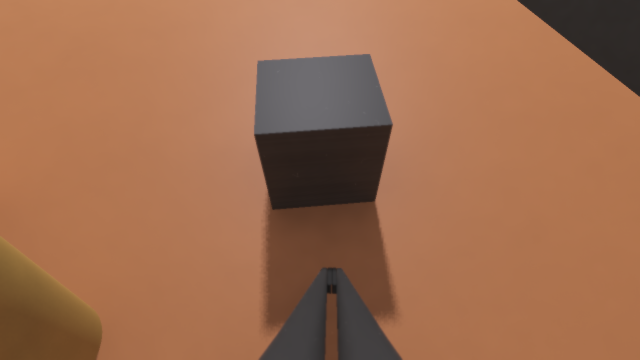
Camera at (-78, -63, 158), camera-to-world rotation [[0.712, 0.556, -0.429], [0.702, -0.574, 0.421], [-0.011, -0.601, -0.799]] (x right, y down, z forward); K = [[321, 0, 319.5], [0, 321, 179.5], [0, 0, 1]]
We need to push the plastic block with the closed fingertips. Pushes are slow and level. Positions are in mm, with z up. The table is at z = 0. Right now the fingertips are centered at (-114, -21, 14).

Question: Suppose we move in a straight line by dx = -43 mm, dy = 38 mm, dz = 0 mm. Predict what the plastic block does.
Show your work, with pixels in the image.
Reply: The push goes from (331, 271) to (322, 174).
In the image, it goes mostly up.
The center of mass is at (319, 134). Projected to the push's height, it's at (319, 154).
The push's line passes through the center of mass.
Pushing up, through the center of mass, slides it with almost no turn.
Answer: It slides along with almost no turn.

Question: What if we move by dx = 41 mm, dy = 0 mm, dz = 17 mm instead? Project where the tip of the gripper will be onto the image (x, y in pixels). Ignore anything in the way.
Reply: (413, 329)

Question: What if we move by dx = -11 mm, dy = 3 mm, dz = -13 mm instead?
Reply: (319, 262)
